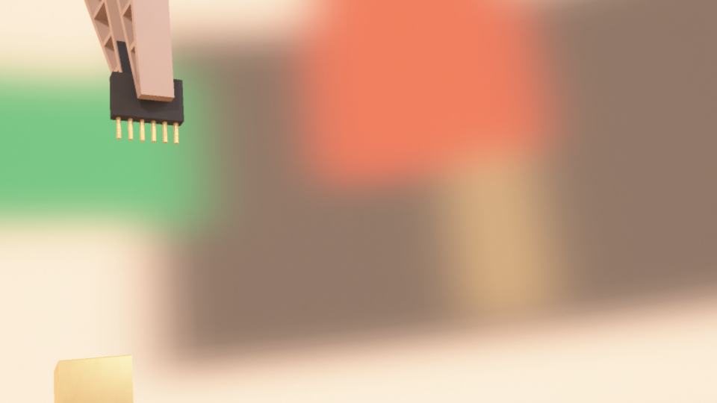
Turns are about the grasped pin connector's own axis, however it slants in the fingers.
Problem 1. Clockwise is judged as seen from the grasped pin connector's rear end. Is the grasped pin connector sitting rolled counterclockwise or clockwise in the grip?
clockwise
